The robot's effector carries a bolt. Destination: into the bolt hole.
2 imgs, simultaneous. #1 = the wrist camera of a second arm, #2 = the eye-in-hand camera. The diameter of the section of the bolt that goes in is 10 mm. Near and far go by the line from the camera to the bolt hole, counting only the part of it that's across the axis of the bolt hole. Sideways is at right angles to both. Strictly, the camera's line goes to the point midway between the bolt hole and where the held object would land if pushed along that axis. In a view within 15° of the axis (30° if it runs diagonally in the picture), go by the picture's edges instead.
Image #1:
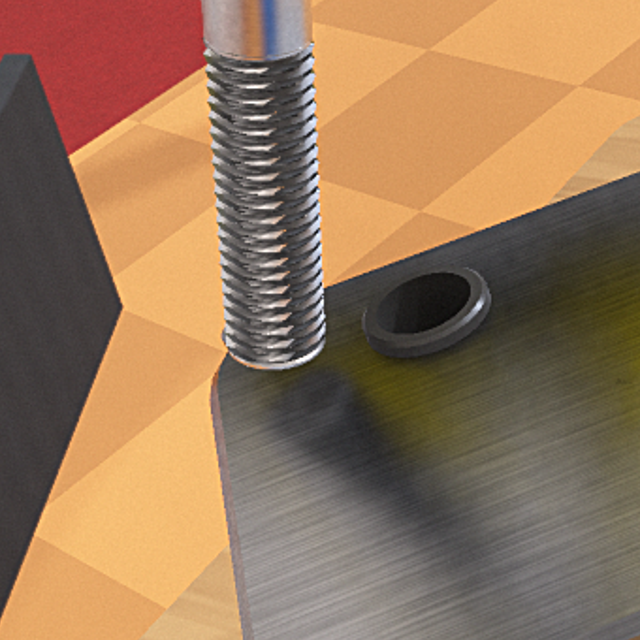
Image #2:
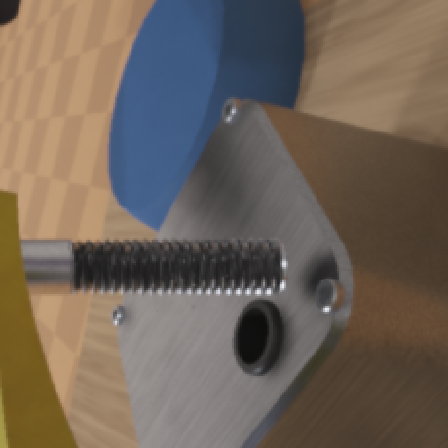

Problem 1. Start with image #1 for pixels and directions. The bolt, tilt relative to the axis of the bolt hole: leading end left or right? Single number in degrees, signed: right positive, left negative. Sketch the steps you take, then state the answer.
Leading end at (276, 344)
30 mm back along its center line: (261, 80)
If it were straight, that would be at (157, 97)
The difference has a component of 101.8 px right
At about 11.1 px/mm, that's 101.8 / 11.1 = 9.2 mm
Its tail end leans asin(9.2 / 30) = 18° that way, so its leading end points left
Final answer: -18
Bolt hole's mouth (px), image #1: (423, 302)
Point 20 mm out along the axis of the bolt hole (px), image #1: (358, 145)
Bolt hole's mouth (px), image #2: (252, 335)
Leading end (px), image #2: (279, 266)
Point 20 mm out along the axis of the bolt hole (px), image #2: (145, 311)
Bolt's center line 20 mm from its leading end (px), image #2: (156, 266)
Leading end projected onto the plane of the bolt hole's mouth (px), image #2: (292, 269)
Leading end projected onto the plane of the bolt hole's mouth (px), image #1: (284, 362)
